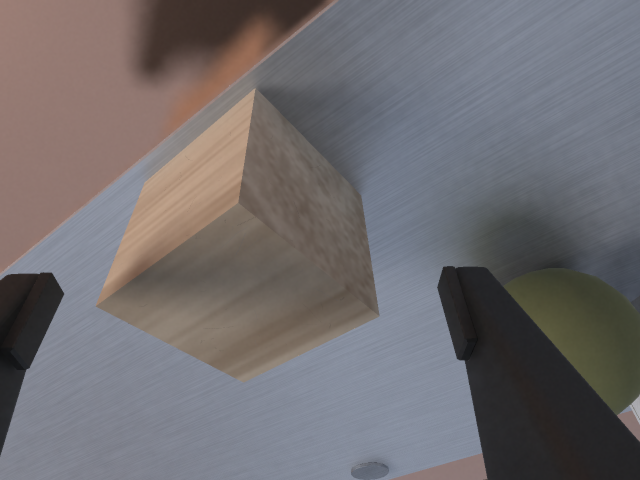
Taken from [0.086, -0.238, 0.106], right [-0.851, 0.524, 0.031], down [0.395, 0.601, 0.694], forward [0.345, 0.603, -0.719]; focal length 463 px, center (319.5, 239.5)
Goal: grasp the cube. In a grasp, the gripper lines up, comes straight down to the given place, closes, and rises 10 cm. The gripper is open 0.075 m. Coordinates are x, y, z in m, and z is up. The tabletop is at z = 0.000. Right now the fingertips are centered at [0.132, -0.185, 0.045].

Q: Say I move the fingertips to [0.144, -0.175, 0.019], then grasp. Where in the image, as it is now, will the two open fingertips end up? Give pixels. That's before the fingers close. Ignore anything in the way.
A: [101, 244] and [390, 240]

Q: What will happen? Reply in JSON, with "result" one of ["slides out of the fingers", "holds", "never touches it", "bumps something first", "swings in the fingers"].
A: {"result": "holds"}

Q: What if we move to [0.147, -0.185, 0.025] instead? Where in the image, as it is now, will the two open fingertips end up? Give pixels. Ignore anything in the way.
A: [47, 243] and [362, 239]

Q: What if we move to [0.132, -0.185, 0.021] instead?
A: [98, 203] and [417, 199]

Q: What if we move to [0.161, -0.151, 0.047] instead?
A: [94, 400] and [383, 393]

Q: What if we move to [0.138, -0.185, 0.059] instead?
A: [6, 357] and [425, 348]
